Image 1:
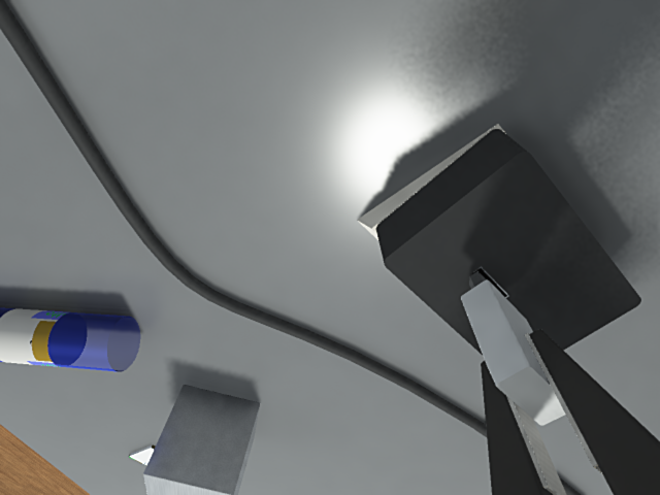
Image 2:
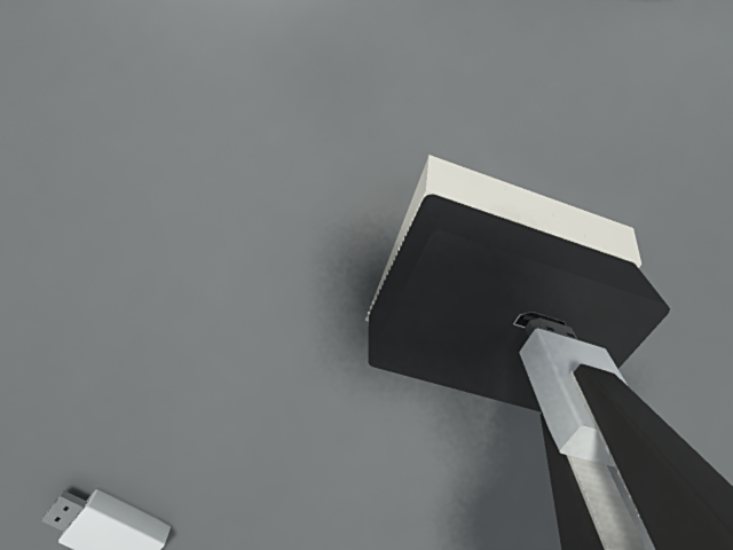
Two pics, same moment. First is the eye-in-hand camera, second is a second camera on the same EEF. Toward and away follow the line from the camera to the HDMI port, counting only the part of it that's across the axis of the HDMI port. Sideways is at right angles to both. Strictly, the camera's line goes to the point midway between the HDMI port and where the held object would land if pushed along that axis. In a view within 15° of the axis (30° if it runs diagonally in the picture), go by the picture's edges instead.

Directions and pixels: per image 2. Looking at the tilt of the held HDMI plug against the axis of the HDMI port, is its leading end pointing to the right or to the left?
Left

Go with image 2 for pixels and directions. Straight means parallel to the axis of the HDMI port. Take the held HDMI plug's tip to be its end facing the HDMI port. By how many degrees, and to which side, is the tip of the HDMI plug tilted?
2° to the left

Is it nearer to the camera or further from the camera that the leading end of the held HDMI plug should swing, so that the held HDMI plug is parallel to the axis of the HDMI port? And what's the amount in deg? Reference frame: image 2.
2 degrees nearer
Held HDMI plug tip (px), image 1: [484, 288]
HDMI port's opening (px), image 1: [487, 287]
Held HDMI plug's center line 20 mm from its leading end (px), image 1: [506, 335]
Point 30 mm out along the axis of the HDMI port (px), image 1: [526, 357]
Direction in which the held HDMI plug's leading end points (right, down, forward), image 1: [0.00, -0.54, 0.84]
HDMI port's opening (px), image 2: [542, 324]
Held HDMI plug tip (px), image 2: [551, 328]
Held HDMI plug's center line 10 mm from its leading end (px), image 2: [563, 352]
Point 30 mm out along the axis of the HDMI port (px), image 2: [579, 409]
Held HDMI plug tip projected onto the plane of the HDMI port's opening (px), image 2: [549, 324]
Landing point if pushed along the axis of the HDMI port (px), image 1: [482, 285]

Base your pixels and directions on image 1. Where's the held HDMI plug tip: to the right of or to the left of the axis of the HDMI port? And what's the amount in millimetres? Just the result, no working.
1.0 mm left

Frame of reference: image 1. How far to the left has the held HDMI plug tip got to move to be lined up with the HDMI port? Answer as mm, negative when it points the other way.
-1.0

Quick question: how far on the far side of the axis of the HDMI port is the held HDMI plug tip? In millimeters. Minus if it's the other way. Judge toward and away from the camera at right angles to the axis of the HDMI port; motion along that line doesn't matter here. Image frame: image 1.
-1.5

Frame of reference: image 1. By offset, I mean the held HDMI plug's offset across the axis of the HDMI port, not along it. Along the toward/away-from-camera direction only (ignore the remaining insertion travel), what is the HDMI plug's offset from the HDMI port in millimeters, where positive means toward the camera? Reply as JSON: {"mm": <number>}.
{"mm": 1.5}
